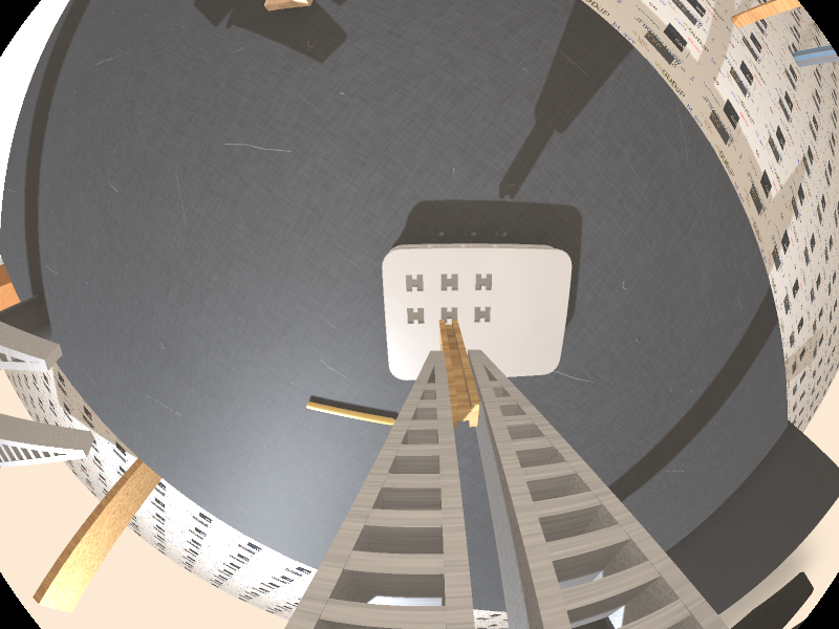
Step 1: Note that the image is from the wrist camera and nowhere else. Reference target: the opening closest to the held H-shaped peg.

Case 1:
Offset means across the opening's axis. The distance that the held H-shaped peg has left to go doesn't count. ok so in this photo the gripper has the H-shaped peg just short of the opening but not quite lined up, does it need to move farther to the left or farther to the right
farther to the right
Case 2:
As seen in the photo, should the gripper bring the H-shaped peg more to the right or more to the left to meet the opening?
It should bring it more to the right.
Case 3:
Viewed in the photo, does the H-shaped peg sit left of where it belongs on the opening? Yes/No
Yes
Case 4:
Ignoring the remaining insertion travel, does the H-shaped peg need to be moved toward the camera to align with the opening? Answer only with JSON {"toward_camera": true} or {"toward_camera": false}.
{"toward_camera": false}
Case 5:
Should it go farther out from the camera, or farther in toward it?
Farther out from the camera, 5.4 mm.
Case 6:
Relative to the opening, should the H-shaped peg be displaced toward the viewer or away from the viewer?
Away from the viewer
